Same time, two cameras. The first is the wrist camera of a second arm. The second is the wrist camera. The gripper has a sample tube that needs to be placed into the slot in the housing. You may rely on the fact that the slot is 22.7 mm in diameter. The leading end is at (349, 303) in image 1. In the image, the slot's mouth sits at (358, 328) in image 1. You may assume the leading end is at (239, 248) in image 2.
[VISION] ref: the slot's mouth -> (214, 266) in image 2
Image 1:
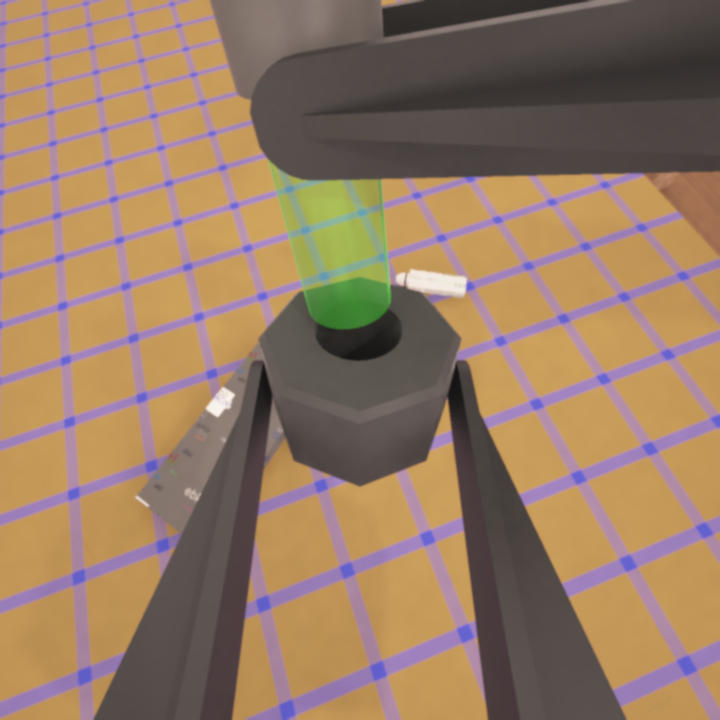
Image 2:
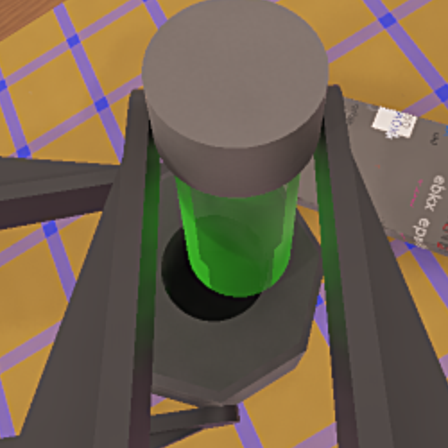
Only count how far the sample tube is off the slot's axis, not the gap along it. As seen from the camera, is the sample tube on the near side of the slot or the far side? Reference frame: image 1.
far

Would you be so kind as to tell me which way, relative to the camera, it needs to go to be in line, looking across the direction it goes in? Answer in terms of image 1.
Toward the camera

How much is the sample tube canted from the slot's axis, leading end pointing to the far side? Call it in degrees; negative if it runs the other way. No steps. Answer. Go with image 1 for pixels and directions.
0

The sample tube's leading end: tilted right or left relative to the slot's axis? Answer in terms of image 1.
Right

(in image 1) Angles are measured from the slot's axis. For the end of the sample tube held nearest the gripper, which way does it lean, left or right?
left

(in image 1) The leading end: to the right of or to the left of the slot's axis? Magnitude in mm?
2.2 mm left
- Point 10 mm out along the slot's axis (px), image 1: (358, 297)
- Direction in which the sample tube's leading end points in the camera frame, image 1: [0.12, 0.67, 0.73]
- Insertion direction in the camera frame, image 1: [0.00, 0.68, 0.73]
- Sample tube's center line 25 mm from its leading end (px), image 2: (238, 195)
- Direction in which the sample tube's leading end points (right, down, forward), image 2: [0.00, 0.56, 0.83]
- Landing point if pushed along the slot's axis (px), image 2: (239, 252)
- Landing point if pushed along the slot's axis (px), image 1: (350, 314)

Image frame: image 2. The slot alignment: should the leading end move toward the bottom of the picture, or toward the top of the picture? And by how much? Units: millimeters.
3.0 mm down
